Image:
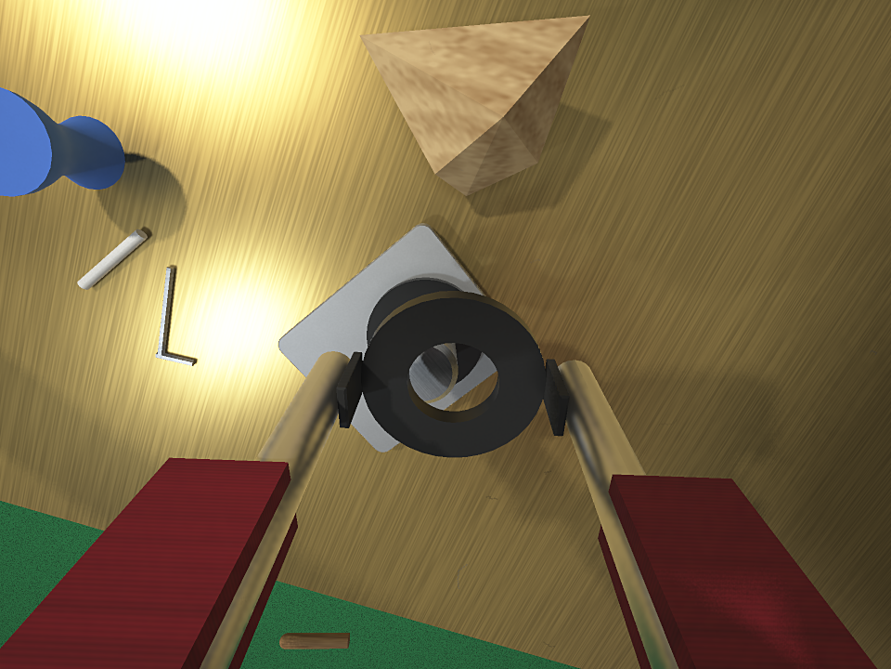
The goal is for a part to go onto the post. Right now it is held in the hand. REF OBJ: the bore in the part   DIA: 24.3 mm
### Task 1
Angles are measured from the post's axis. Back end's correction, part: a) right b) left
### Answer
a
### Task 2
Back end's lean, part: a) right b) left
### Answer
b
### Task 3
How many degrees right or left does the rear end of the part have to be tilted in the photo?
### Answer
3° right.
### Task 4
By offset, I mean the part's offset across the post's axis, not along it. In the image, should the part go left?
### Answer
Yes
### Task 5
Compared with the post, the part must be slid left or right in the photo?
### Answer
Left
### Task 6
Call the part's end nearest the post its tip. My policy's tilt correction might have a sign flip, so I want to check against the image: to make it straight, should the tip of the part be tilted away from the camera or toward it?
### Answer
The tip should be tilted away from the camera.
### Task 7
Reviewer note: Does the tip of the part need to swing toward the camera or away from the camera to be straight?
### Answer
The tip needs to swing 8° away from the camera.
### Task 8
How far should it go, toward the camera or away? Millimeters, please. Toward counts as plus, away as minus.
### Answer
-9.3 mm
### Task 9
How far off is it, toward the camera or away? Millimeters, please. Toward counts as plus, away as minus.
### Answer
+9.3 mm
